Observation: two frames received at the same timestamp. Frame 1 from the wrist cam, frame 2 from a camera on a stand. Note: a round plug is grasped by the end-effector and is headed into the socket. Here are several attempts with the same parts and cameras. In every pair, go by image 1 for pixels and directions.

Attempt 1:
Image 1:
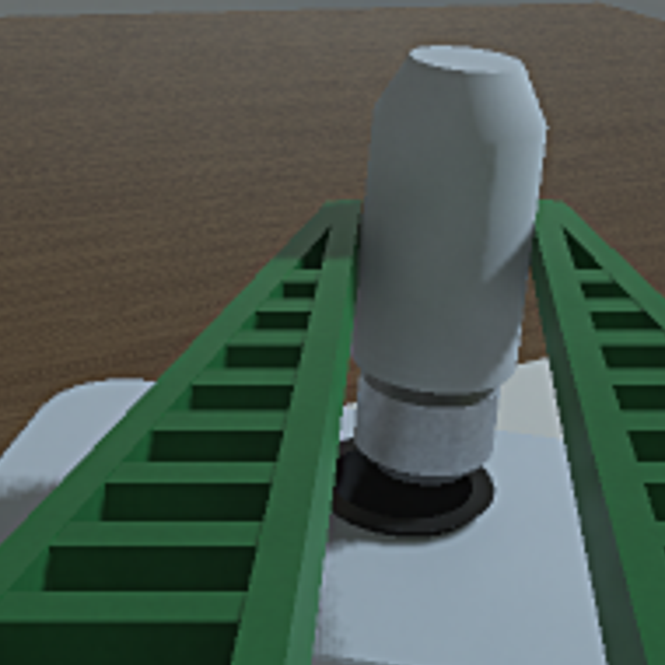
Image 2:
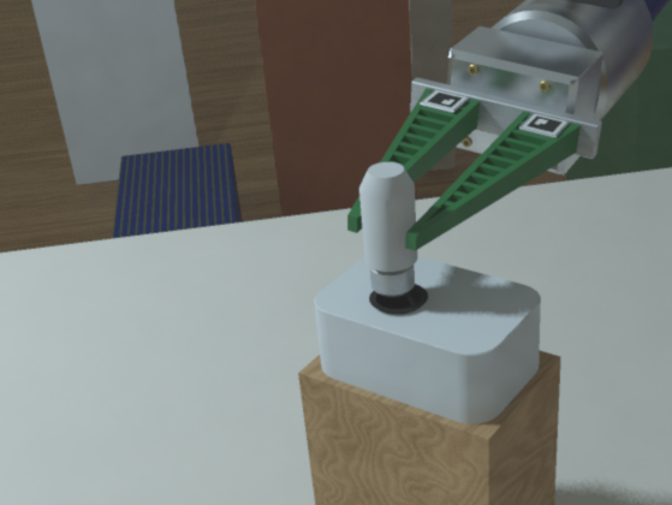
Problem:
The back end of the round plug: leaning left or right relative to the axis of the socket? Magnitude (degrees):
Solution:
0°
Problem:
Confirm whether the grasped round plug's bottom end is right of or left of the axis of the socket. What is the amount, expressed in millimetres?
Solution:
Right, 2.2 mm

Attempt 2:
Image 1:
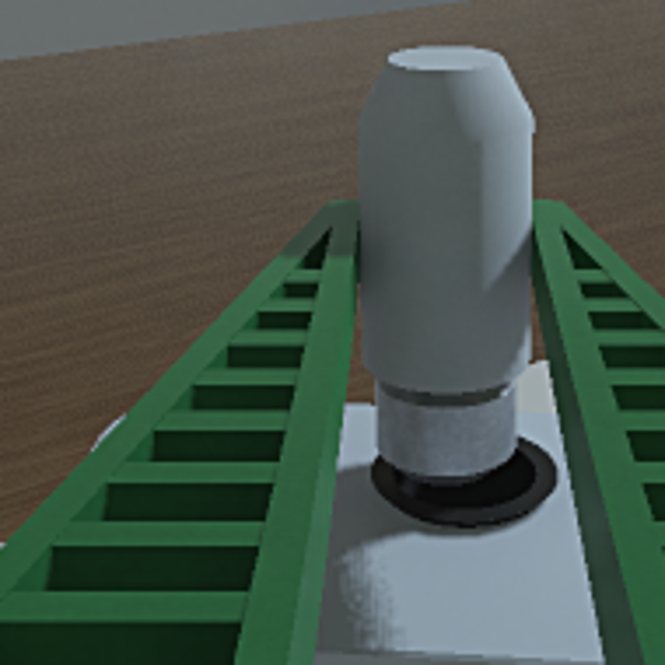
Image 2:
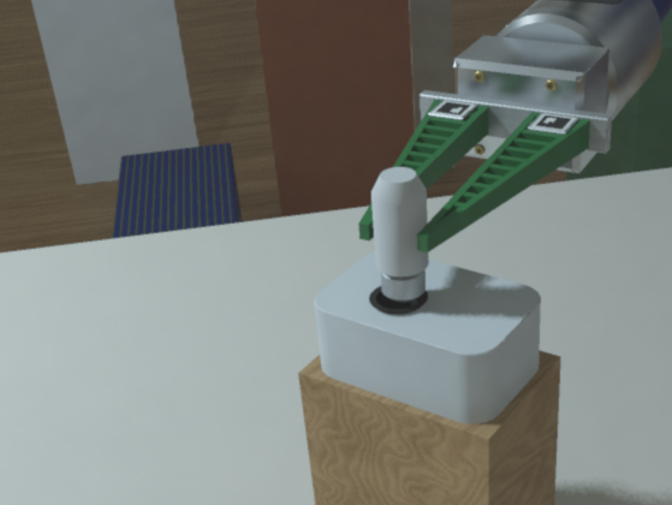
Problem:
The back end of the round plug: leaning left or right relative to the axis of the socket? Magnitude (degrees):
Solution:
0°
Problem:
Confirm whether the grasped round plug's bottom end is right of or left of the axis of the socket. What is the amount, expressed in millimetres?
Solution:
Left, 2.3 mm

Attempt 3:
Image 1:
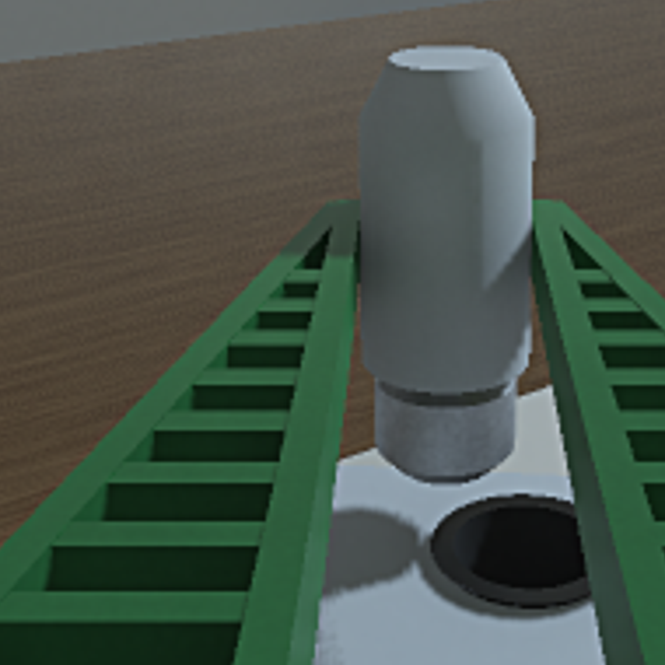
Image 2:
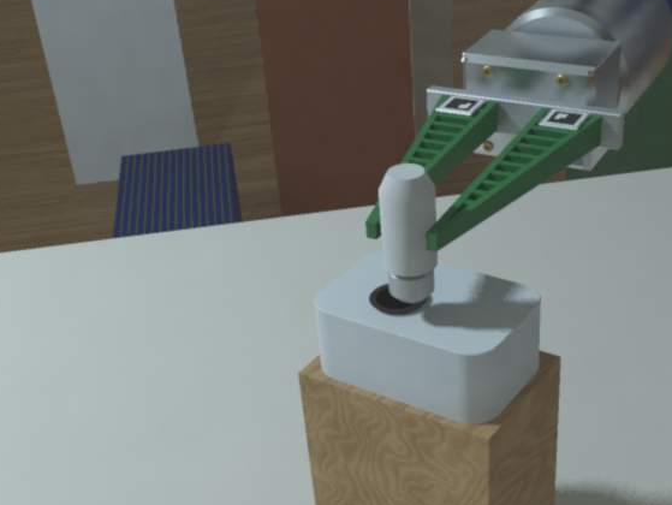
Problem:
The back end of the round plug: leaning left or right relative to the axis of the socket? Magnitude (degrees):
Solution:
0°
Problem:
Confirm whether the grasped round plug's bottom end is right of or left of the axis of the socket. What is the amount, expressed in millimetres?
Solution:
Left, 10.2 mm

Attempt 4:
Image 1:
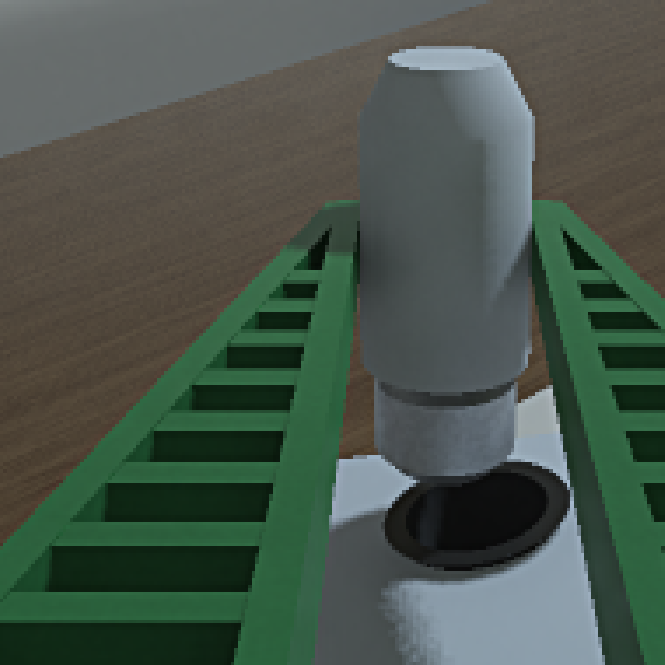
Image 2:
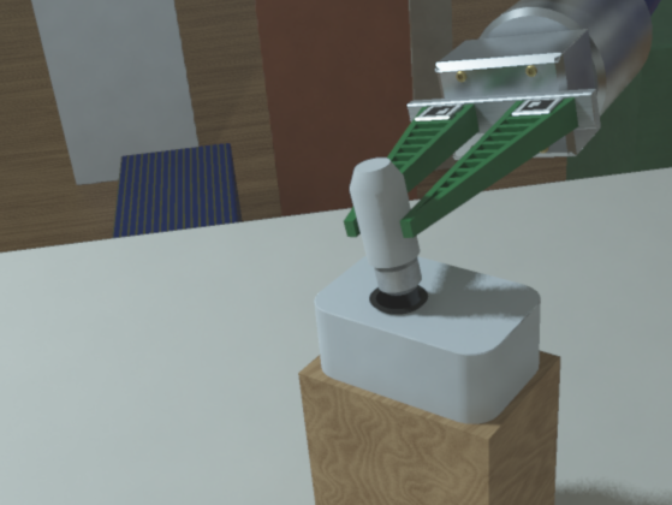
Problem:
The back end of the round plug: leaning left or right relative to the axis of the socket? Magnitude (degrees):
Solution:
Right, 11°
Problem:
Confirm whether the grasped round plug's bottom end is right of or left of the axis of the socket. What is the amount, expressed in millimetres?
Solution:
Left, 2.7 mm

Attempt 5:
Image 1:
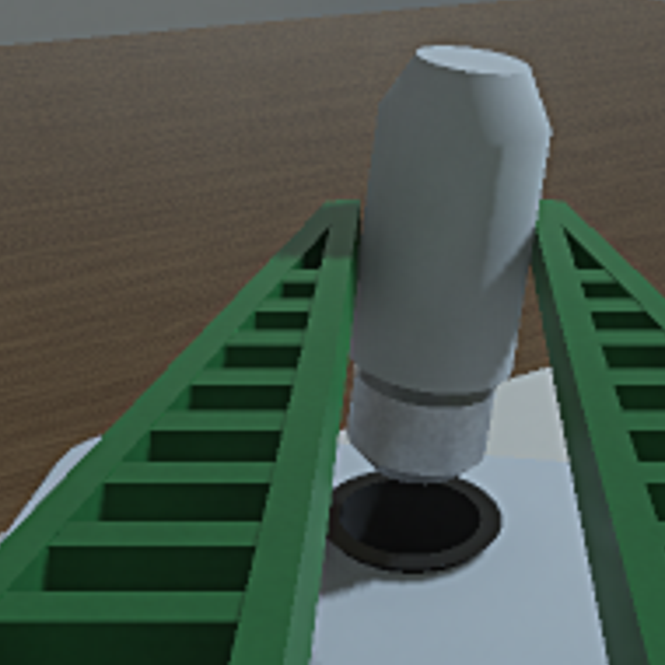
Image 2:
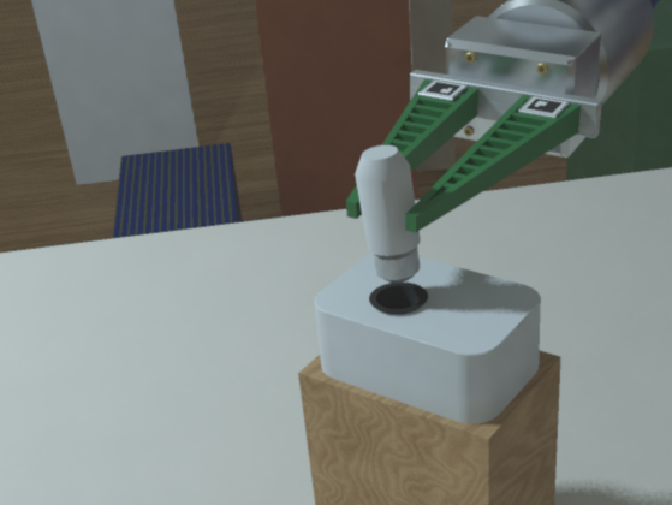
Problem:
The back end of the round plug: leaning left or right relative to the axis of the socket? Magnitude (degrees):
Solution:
Right, 6°
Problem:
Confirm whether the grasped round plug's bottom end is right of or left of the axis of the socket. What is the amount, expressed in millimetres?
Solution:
Right, 0.2 mm
